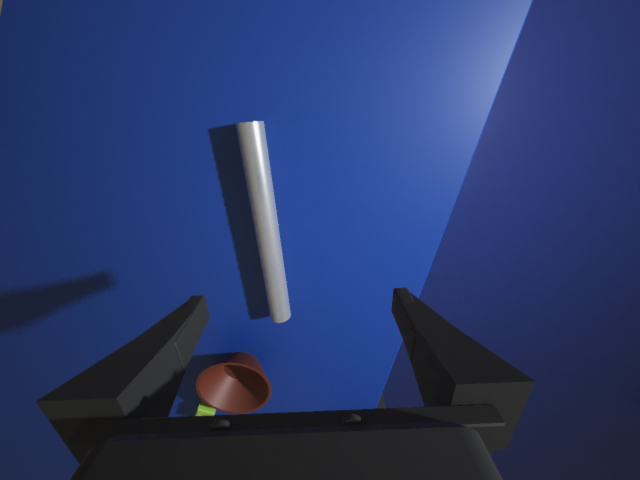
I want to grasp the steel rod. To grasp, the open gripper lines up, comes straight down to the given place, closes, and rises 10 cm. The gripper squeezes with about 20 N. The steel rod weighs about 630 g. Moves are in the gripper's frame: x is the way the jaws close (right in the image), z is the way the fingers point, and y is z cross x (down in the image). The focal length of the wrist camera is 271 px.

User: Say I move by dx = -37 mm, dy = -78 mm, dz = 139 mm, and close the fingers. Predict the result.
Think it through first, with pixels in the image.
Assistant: Open fingertips: (203, 127) and (311, 123)
Their height above the table: 7 mm
Way in: clear.
The fingers overlap it by 16 mm from their tips.
Width at the pads: 22 mm
Once gripped, the pads press on it head-on.
Weight: about 630 g
Center of mass: (267, 234), 98 mm horizontally from the middle of where it's gripped
That's more twist than the pads can resist.
Answer: It swings in the fingers, since they grip too far from its center of mass.

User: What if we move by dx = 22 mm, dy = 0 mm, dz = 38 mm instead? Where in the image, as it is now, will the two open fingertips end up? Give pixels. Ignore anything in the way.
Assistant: (265, 265) and (410, 260)

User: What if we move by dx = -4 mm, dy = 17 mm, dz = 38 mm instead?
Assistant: (228, 289) and (368, 284)

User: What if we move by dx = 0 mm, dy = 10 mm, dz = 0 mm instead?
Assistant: (212, 323) and (390, 316)

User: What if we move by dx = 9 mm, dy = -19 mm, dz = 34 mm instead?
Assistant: (237, 242) and (394, 236)

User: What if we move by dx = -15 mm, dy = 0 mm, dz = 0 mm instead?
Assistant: (176, 308) and (360, 300)

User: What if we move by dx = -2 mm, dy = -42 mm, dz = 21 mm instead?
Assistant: (202, 212) and (384, 205)

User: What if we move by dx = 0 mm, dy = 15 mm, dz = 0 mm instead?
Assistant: (213, 330) and (389, 323)

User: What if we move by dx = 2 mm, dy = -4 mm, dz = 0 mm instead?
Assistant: (210, 299) and (396, 292)
